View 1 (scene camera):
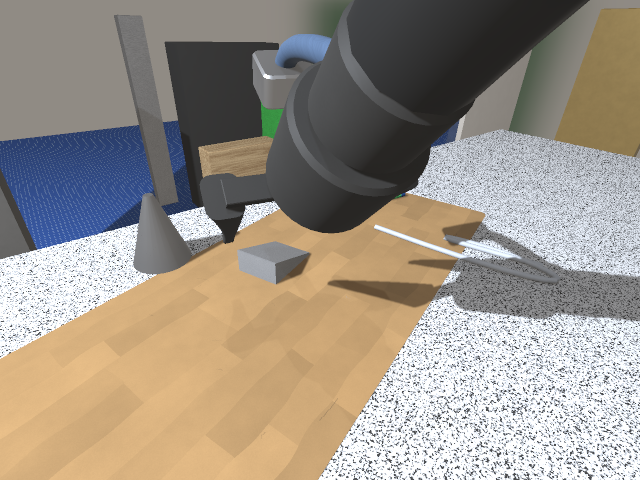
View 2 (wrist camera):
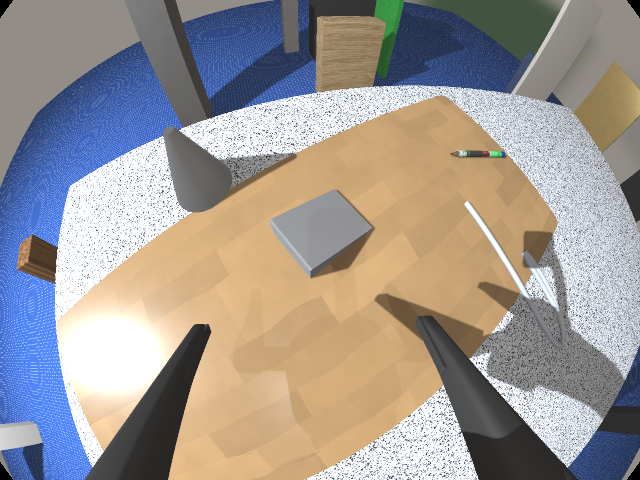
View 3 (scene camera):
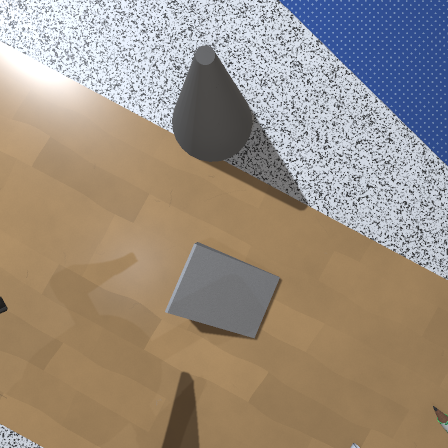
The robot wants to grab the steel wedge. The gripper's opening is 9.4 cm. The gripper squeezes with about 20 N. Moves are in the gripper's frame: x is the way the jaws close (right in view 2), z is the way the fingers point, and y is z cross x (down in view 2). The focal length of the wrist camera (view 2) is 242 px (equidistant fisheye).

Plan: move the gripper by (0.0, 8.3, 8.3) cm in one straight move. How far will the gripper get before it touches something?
About 8.9 cm

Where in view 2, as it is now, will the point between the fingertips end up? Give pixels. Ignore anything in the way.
(313, 328)

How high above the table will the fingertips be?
-2.8 cm
